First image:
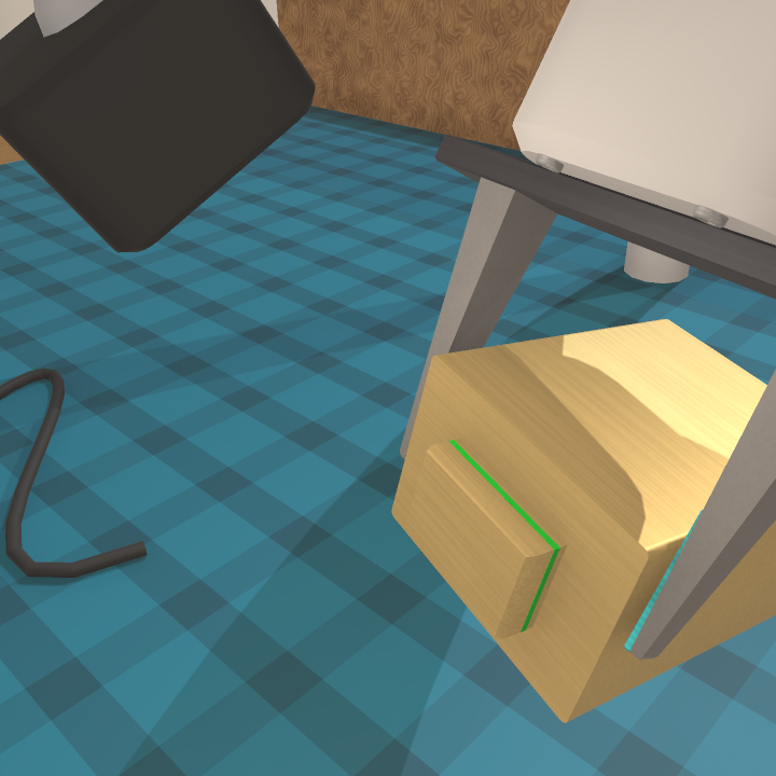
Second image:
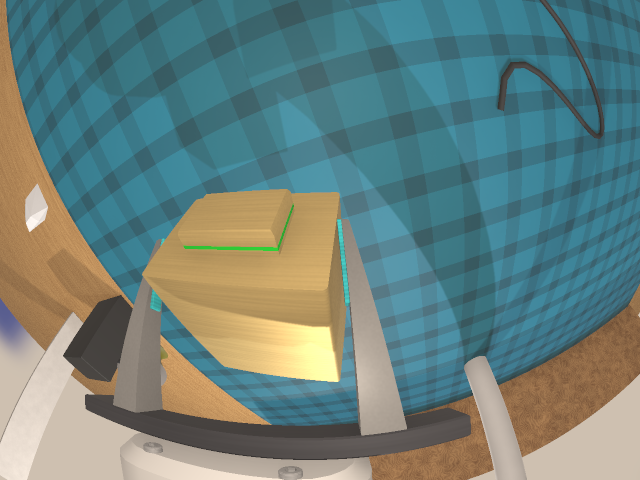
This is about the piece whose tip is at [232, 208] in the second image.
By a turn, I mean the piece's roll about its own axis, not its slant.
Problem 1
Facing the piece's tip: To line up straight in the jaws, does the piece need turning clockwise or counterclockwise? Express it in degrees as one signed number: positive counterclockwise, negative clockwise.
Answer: 8
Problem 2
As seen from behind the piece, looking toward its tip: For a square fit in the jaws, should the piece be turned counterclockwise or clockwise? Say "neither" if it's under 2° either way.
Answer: clockwise
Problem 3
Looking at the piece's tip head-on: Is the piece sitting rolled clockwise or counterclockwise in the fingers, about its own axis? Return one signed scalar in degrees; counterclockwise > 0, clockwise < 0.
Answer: -8
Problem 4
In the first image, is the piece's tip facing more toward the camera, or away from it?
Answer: toward
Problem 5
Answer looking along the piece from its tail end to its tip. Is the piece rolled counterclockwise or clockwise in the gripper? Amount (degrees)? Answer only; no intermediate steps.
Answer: 8° counterclockwise
